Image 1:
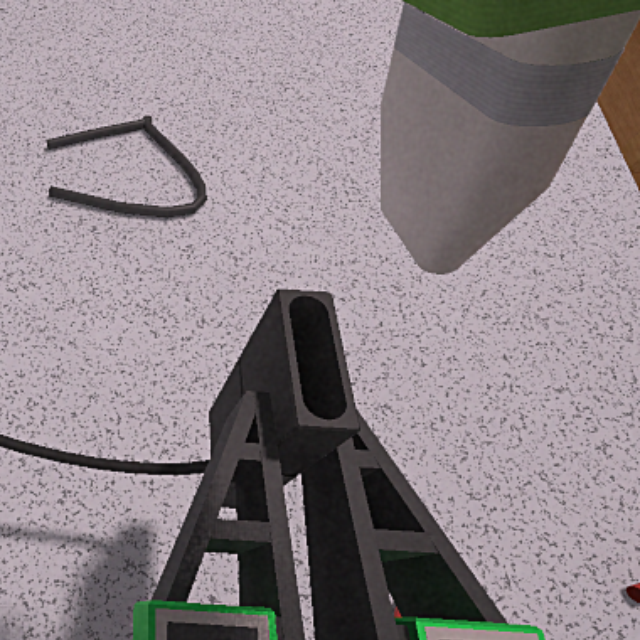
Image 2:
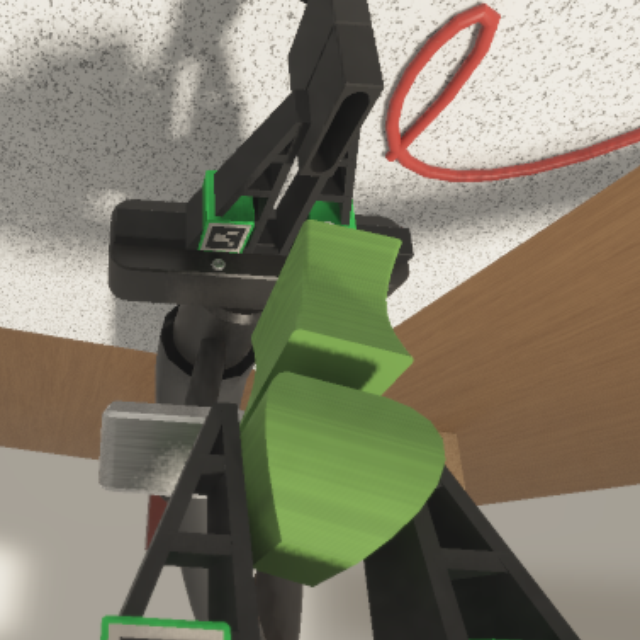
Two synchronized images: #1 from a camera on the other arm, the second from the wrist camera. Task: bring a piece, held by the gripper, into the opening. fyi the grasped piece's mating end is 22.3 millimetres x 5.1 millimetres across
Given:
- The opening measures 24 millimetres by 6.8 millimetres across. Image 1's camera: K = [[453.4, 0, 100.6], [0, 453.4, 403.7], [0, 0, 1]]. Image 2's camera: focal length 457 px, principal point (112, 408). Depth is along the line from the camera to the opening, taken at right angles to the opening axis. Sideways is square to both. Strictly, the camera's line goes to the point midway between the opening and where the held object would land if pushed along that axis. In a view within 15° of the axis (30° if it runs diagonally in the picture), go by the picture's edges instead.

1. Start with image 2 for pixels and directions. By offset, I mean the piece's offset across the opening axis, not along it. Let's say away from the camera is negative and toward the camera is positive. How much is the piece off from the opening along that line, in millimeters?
-3 mm

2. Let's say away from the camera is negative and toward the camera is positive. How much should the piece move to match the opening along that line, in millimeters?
+3 mm

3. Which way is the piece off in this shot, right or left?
It's off to the left.

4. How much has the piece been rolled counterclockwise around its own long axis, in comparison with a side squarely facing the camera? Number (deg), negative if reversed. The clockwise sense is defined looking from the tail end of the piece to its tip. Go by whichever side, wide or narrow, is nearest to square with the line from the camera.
-21

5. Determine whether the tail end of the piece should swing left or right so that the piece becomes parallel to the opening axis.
Right

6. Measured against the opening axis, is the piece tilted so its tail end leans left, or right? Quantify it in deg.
Left, 5°

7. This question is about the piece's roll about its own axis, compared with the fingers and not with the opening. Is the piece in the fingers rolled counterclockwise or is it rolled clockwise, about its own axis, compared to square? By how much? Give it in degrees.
Clockwise, 2°

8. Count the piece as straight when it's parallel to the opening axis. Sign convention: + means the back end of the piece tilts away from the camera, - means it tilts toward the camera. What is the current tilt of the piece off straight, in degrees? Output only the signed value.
-19

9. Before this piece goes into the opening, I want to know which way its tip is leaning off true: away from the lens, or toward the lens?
Away from the lens
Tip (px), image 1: (416, 234)
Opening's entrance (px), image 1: (316, 353)
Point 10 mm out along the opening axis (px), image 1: (347, 315)
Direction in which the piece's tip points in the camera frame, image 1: [0.19, 0.64, 0.74]
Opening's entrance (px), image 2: (337, 135)
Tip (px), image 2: (318, 245)
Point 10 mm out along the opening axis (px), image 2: (341, 164)
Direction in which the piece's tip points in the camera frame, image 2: [0.28, -0.79, 0.54]
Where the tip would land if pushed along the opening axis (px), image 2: (308, 155)
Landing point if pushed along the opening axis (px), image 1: (289, 385)
